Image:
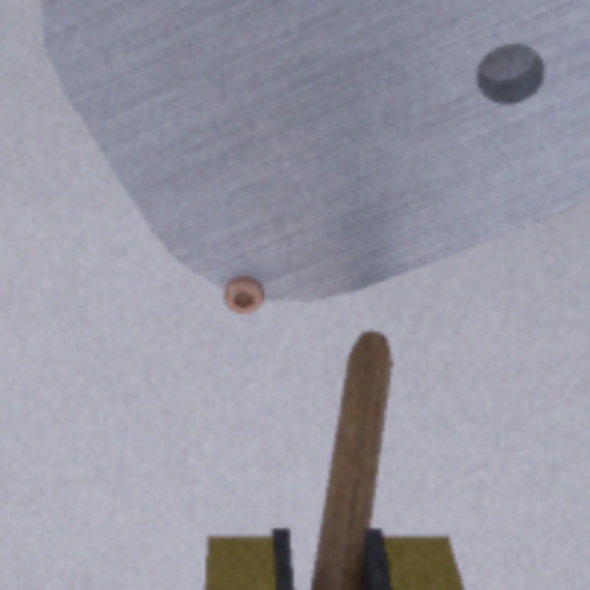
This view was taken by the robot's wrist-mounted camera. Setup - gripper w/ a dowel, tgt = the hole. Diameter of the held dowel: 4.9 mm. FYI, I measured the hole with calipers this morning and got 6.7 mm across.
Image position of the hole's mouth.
[510, 74]

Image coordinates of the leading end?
[373, 341]

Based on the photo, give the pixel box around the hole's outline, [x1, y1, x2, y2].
[476, 43, 545, 104]

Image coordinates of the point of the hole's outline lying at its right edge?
[544, 68]

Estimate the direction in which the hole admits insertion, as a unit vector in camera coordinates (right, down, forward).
[0.04, -0.60, 0.80]

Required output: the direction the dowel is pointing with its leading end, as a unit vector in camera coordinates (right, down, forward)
[0.19, -0.72, 0.67]

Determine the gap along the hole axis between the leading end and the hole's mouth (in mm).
2.2

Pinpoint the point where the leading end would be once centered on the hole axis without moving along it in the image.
[513, 84]

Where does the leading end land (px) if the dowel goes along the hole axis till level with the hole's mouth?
[372, 329]

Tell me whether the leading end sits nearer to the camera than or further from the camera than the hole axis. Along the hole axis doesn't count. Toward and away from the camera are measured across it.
Further

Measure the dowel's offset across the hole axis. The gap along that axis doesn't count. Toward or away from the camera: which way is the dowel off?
Away from the camera

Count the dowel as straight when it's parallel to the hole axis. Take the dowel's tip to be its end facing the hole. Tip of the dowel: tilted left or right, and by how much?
Right by 10.7°

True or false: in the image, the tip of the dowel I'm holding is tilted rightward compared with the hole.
True

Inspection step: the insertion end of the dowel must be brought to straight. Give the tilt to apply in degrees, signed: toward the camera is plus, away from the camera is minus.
-8.5°
